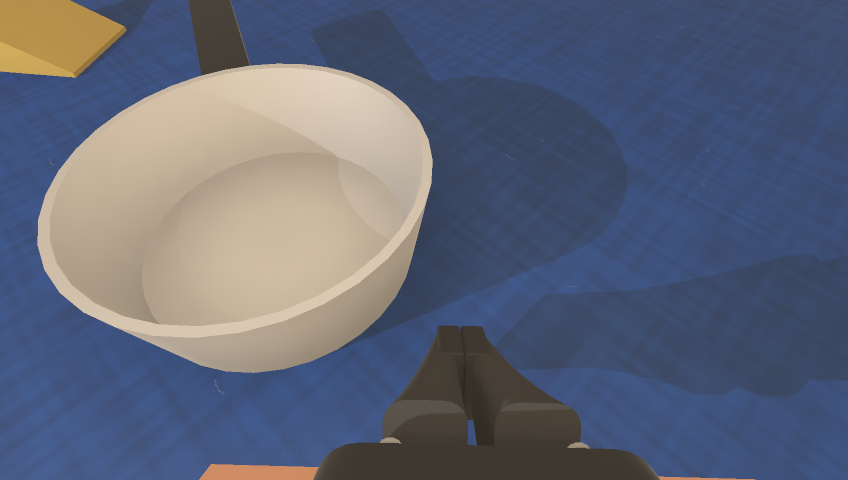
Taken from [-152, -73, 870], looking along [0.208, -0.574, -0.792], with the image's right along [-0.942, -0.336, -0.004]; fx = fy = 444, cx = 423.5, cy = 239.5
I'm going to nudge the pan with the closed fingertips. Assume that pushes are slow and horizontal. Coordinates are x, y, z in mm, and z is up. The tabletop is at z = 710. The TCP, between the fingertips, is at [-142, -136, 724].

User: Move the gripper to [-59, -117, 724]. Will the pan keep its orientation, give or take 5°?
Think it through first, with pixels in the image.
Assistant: The push goes from [459, 354] to [223, 327].
In the image, it goes mostly left.
The center of mass is at [266, 207]. Projected to the push's height, it's at [269, 212].
The push's line passes below the center of mass.
Pushing left, below the center of mass, turns it clockwise.
Answer: No

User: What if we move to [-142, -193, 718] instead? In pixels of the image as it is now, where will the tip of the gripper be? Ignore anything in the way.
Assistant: [497, 241]

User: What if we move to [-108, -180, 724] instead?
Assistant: [411, 235]

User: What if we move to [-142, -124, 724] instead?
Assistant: [448, 387]

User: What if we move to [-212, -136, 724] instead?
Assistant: [674, 425]

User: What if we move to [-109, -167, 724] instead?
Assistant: [402, 258]

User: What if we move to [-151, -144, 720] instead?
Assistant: [490, 345]
